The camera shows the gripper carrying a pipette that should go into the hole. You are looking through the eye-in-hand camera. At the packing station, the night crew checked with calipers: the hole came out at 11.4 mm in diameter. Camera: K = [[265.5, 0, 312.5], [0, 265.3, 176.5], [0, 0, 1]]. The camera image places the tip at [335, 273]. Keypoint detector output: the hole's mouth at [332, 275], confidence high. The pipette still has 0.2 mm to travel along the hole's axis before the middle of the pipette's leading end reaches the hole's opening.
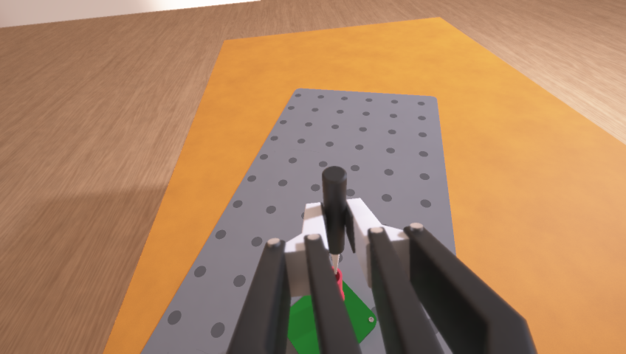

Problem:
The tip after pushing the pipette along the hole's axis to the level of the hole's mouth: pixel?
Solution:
[335, 273]
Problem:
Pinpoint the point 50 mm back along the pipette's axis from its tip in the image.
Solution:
[335, 237]
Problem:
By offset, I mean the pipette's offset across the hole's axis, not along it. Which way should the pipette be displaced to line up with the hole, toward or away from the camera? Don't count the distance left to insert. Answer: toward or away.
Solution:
toward
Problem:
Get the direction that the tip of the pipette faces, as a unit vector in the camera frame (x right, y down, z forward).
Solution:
[0.07, 0.69, 0.72]
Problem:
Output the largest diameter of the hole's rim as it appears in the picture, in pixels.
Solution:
16 px
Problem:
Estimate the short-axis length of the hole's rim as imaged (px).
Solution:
15 px
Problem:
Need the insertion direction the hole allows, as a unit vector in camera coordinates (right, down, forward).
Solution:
[0.07, 0.69, 0.72]
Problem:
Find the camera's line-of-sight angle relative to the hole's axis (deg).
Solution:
23°
